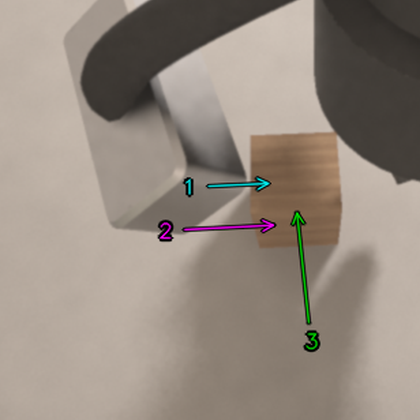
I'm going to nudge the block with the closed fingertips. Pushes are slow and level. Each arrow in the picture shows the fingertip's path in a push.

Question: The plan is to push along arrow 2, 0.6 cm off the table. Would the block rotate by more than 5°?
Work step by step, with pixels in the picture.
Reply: The push goes from (184, 229) to (273, 225).
In the picture, it goes mostly right.
The center of mass is at (296, 192). Projected to the push's height, it's at (297, 205).
The push's line passes below the center of mass.
Pushing right, below the center of mass, turns it counterclockwise.
Answer: Yes.
